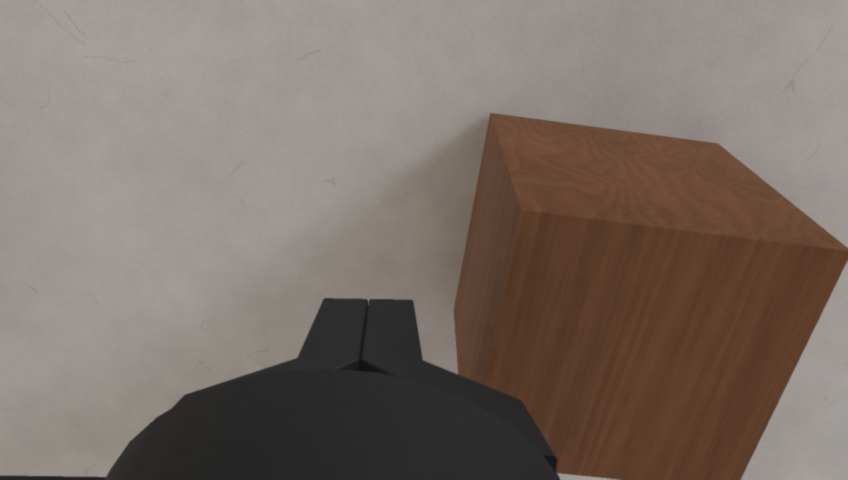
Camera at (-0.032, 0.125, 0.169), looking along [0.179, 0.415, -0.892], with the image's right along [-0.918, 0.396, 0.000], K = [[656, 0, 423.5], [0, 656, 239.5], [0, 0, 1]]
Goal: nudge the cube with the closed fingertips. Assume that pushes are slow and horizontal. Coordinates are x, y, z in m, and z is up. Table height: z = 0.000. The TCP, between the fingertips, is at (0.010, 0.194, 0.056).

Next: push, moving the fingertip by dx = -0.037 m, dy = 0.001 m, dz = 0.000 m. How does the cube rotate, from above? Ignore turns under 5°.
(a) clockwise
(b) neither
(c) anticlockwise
a

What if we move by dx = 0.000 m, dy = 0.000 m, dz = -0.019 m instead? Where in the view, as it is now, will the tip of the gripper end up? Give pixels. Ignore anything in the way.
(375, 287)

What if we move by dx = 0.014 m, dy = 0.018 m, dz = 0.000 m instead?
(349, 416)

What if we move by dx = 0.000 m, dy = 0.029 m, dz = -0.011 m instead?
(424, 398)

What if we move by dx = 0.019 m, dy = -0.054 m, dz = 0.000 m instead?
(143, 140)

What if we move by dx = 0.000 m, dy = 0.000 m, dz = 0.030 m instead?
(355, 438)
